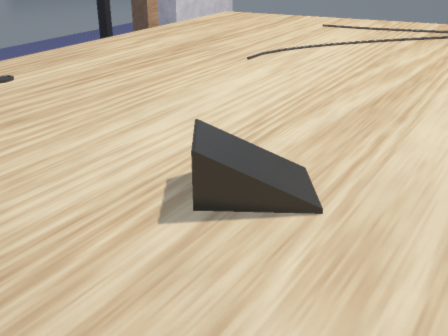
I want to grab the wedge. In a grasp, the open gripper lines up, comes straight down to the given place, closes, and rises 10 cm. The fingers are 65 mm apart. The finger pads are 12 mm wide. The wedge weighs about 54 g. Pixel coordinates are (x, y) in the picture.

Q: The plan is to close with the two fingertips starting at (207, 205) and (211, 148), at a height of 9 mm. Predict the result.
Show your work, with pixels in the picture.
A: Way in: clear.
The fingers overlap it by 26 mm from their tips.
Width at the pads: 43 mm
Once gripped, the pads press on it head-on.
Weight: about 54 g
Center of mass: (236, 171), 16 mm horizontally from the middle of where it's gripped
The pads can hold that.
Answer: It's held firmly, and lifts cleanly.
